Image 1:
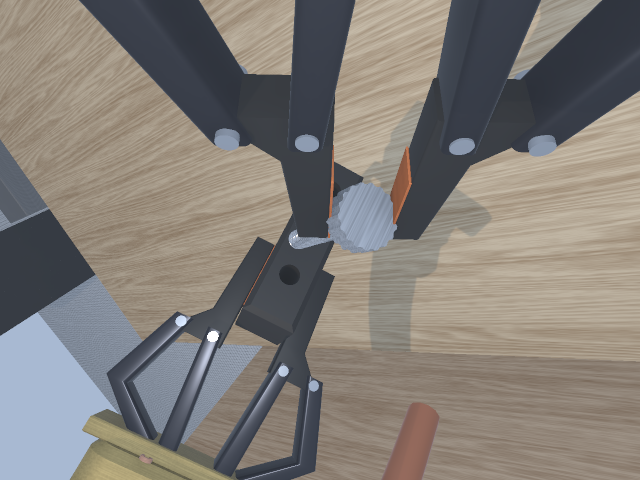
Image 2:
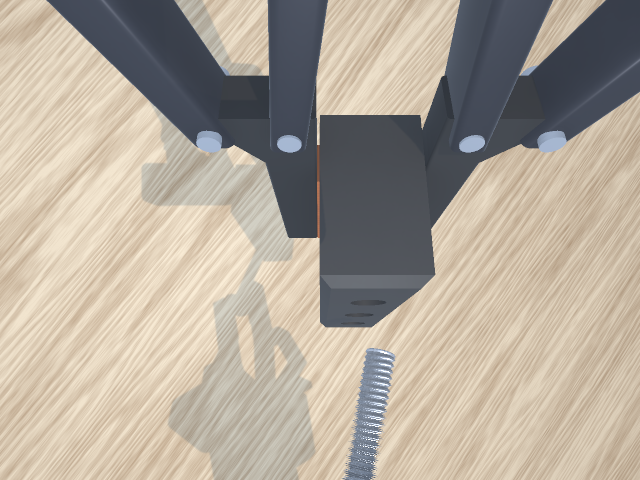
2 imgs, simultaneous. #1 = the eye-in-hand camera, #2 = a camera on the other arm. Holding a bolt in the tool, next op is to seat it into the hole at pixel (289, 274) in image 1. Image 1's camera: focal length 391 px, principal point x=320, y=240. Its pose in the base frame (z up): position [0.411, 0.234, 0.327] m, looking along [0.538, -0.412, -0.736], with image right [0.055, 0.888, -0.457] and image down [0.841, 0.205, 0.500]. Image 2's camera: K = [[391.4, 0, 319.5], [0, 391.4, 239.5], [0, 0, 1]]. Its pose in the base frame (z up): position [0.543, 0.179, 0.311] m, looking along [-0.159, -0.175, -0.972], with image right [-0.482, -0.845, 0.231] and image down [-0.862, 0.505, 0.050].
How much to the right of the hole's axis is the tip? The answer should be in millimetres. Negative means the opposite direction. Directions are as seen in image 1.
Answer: 0

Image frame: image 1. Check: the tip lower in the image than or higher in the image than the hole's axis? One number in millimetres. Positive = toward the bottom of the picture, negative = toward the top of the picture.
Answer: -11

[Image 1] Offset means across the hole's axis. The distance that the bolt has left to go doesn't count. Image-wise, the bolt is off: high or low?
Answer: High

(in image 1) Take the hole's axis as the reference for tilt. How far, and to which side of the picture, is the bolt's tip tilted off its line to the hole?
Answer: 9.2° to the left

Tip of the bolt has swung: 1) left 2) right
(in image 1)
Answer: 1

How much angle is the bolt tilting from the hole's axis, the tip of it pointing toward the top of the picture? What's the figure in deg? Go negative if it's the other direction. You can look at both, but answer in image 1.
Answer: +13.5

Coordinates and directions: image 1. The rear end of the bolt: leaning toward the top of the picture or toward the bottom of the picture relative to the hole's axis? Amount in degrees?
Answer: 13.5° down
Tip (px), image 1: x=297, y=239
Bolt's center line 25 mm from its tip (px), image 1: x=323, y=230
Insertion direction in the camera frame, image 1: [-0.27, 0.36, 0.89]
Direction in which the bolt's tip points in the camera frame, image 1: [-0.41, 0.12, 0.90]
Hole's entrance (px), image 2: x=368, y=302
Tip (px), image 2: x=380, y=352
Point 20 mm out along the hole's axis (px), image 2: x=371, y=390
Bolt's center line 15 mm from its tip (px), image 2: x=370, y=413
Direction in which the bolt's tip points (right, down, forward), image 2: [0.24, -0.87, 0.44]
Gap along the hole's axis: 11 mm
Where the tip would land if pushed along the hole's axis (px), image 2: x=378, y=308
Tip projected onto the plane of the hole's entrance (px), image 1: x=291, y=249
